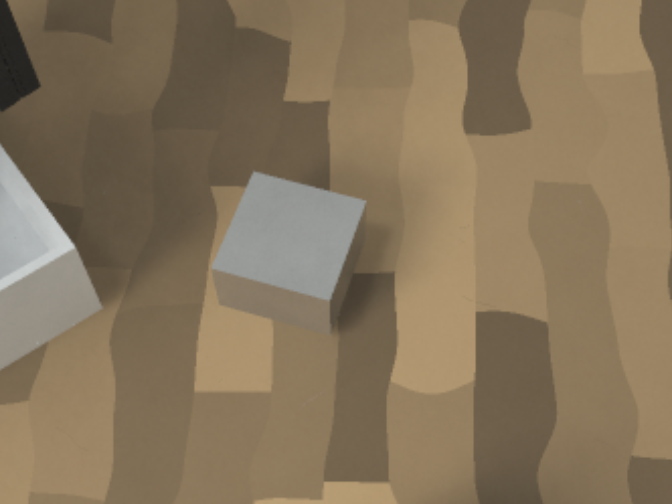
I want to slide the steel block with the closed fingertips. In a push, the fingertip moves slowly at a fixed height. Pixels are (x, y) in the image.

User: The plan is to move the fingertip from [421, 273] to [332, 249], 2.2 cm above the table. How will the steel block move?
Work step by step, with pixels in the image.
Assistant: In the image, it goes mostly left.
The center of mass is at [291, 253]. Projected to the push's height, it's at [291, 242].
The push's line passes through the center of mass.
Pushing left, through the center of mass, slides it with almost no turn.
Answer: It slides along with almost no turn.
